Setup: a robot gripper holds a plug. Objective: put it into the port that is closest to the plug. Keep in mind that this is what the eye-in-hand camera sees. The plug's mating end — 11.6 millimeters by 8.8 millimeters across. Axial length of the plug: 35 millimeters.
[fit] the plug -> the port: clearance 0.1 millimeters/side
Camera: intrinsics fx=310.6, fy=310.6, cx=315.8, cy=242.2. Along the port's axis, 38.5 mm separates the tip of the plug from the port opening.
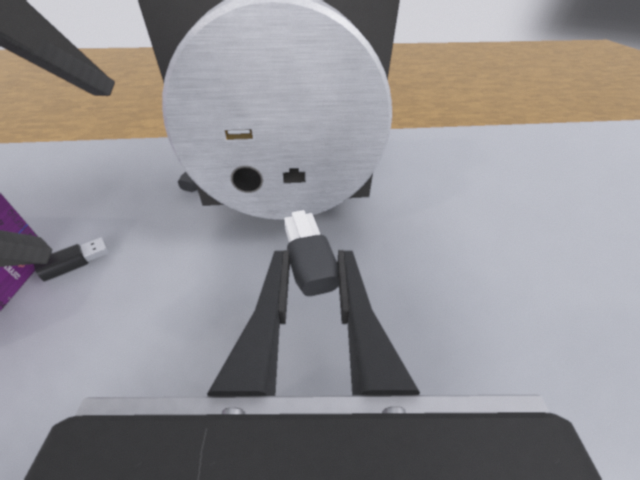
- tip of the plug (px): (298, 221)
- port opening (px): (294, 177)
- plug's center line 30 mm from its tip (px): (317, 275)
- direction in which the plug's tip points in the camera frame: [-0.27, -0.70, 0.66]
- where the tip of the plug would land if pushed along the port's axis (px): (294, 172)

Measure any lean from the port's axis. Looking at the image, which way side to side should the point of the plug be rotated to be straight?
Right

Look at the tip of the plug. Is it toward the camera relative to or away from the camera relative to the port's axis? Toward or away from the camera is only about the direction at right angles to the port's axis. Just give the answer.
toward

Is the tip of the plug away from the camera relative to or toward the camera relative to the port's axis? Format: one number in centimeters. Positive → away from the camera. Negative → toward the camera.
-0.32

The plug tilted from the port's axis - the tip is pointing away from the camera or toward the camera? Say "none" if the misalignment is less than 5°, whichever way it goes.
none
